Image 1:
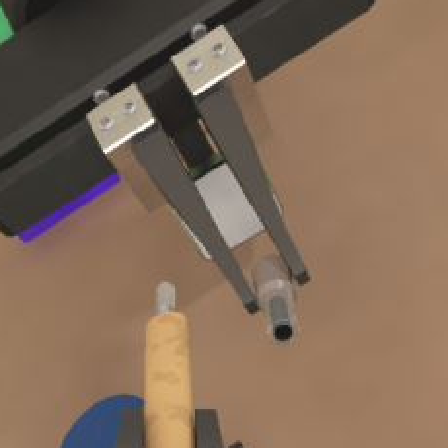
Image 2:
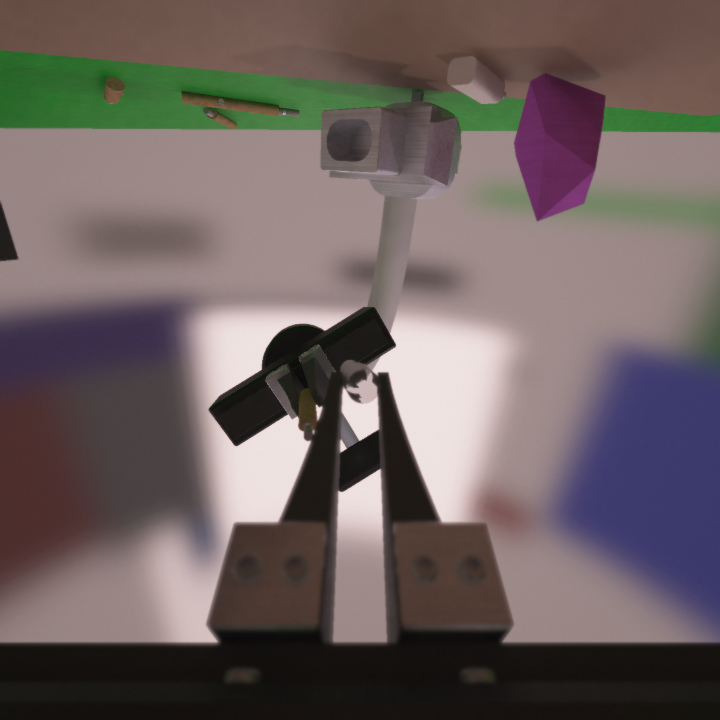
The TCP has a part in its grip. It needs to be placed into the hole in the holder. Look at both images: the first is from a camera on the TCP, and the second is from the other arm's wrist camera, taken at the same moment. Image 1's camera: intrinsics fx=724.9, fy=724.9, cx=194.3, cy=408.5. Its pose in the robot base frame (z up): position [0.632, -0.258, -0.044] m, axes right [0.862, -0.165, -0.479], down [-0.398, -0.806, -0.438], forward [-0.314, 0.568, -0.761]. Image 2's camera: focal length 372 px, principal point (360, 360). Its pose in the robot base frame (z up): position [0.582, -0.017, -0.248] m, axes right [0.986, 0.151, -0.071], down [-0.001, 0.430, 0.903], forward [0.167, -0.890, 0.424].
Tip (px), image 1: (165, 290)
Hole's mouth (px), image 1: (283, 333)
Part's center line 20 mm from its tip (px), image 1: (166, 341)
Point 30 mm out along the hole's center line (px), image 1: (298, 411)
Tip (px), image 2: (308, 436)
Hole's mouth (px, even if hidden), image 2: (350, 369)
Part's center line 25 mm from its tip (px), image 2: (307, 418)
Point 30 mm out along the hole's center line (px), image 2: (341, 358)
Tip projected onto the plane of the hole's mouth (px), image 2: (309, 444)
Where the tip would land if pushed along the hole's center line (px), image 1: (166, 271)
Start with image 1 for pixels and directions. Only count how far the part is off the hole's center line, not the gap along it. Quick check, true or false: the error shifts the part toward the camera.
True
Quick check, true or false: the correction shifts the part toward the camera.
False
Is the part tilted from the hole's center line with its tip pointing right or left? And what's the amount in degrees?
1.4 degrees left
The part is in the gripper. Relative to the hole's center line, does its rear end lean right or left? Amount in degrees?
1.4 degrees right
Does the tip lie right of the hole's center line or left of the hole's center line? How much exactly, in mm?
26.4 mm left
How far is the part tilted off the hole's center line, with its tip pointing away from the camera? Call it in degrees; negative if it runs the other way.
-0.2
